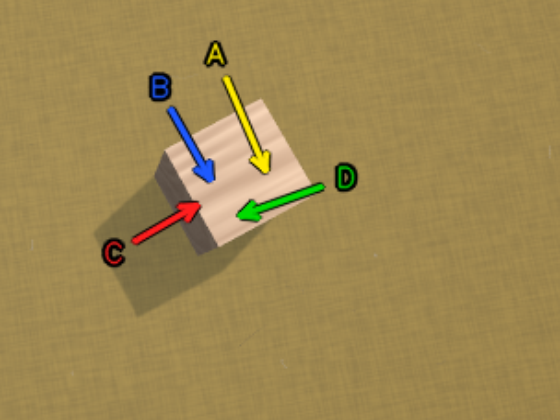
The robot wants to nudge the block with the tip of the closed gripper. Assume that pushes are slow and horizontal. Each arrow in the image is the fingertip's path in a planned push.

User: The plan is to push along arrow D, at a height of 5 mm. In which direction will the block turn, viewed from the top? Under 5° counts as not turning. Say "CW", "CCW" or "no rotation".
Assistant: CW
